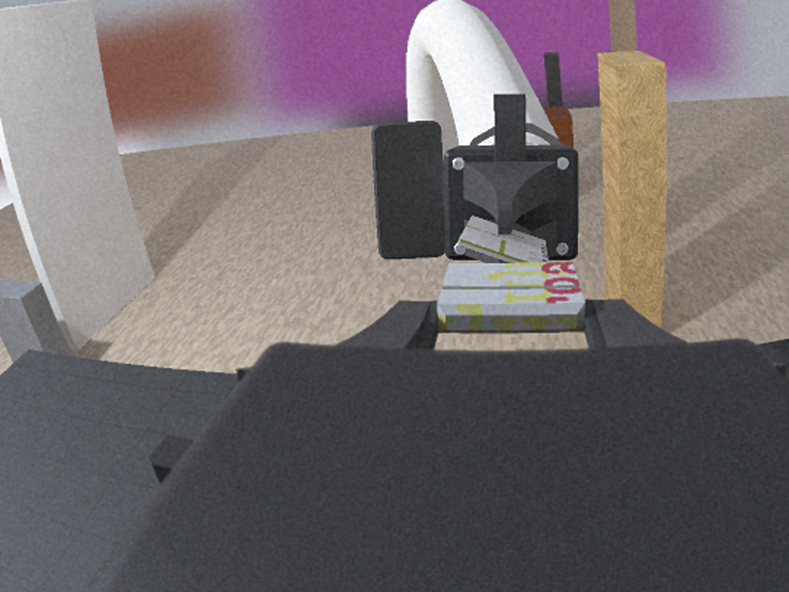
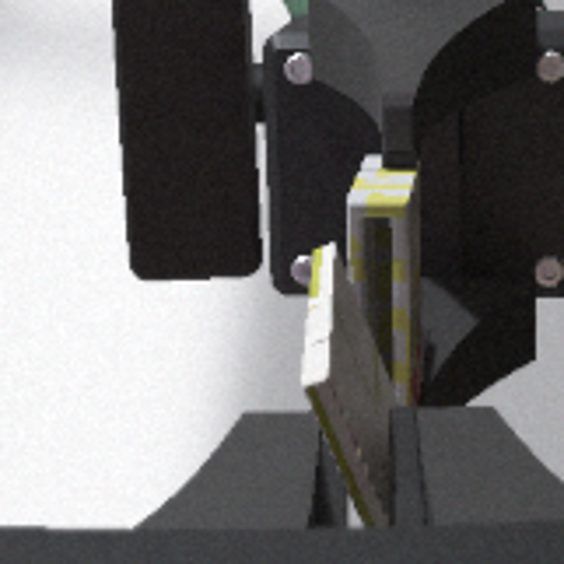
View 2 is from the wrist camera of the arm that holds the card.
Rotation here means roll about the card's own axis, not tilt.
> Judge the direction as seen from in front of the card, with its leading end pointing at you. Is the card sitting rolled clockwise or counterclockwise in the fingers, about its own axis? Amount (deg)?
clockwise, 19°
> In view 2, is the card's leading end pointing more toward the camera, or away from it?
away
